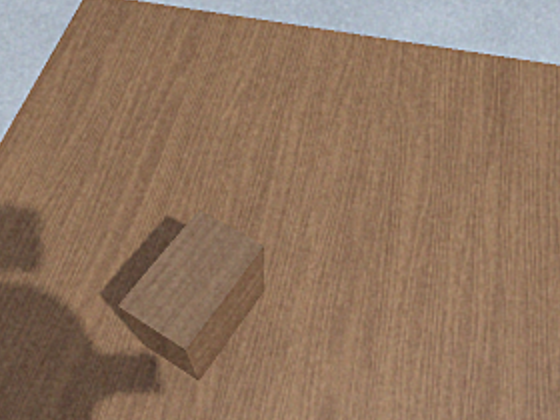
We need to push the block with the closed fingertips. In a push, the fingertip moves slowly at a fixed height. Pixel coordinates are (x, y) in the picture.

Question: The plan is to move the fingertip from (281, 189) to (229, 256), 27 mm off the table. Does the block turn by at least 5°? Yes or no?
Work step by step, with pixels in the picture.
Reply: In the picture, it goes mostly down.
The center of mass is at (199, 297).
The push's line passes through the center of mass.
Pushing down, through the center of mass, slides it with almost no turn.
Answer: No
